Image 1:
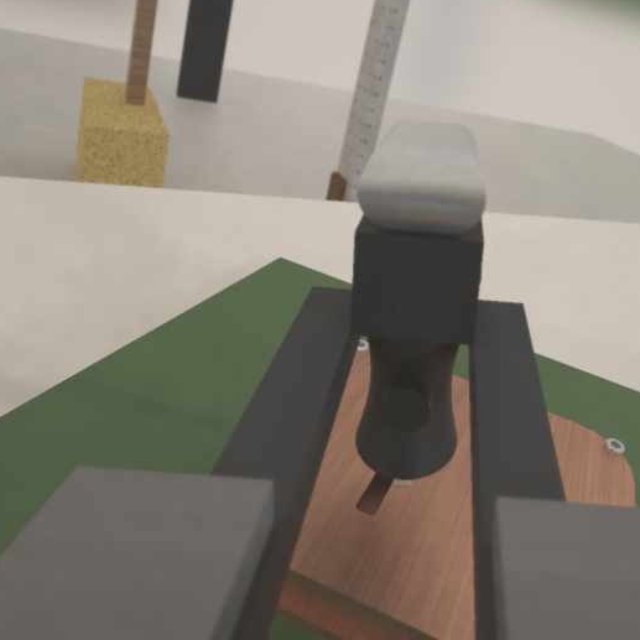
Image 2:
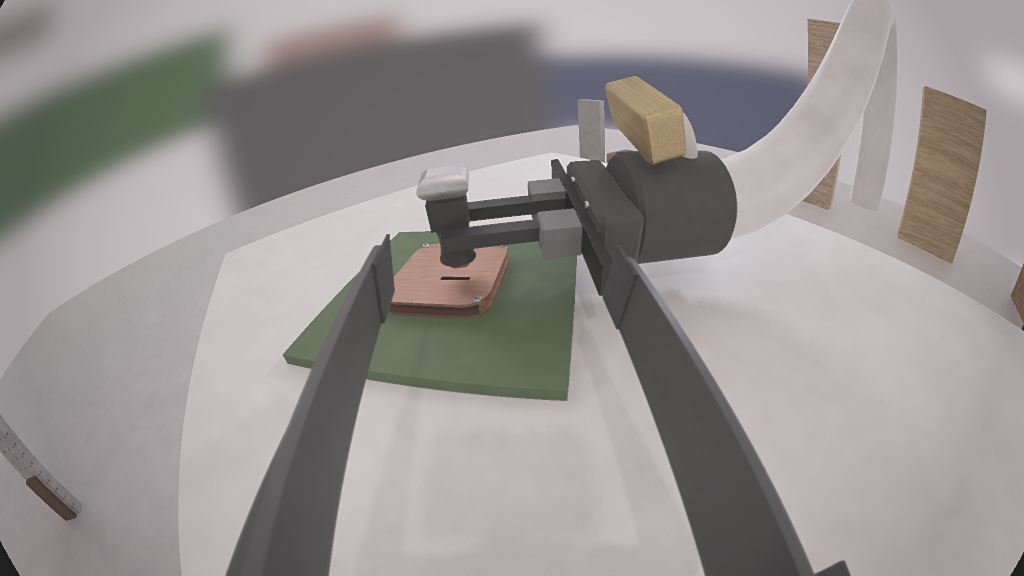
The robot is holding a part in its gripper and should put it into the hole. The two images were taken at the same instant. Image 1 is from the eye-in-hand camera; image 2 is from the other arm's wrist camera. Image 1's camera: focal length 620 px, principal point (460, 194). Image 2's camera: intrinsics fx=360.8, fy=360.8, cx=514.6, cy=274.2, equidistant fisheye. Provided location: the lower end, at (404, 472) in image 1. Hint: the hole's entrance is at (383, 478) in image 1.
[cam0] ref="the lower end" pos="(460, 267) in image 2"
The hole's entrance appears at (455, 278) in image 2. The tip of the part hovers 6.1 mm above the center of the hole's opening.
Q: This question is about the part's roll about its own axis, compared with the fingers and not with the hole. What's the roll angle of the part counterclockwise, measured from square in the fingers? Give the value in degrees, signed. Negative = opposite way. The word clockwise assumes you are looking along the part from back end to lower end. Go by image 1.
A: -0.1
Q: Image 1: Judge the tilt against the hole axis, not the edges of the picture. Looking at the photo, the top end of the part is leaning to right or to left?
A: left
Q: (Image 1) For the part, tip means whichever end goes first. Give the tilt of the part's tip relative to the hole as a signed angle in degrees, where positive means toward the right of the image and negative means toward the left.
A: +10.0°
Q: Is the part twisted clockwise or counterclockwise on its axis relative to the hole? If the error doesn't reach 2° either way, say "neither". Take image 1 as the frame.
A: counterclockwise
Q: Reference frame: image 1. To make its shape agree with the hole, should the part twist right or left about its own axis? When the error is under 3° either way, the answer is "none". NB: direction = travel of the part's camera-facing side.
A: left
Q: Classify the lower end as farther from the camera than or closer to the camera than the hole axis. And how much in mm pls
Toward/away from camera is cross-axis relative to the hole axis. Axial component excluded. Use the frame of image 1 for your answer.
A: closer, 4.0 mm
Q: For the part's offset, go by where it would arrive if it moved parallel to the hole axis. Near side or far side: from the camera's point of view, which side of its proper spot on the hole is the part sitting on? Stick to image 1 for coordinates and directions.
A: Near side
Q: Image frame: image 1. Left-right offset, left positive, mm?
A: -3.8 mm
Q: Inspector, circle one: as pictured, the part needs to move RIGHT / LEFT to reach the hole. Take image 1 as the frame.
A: Left
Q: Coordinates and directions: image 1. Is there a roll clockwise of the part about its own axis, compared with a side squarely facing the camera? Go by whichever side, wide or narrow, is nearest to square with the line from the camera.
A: yes
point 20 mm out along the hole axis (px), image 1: (405, 399)
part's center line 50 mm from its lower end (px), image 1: (421, 245)
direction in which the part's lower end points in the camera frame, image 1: [-0.09, 0.96, 0.28]
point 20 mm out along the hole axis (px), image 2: (450, 252)
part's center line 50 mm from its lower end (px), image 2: (447, 203)
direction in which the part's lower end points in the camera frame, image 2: [0.07, 0.76, 0.64]
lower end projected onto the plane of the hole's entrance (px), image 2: (461, 275)
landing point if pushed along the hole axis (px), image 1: (397, 496)
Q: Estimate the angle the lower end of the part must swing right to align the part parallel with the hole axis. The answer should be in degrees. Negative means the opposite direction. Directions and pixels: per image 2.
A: -1.4
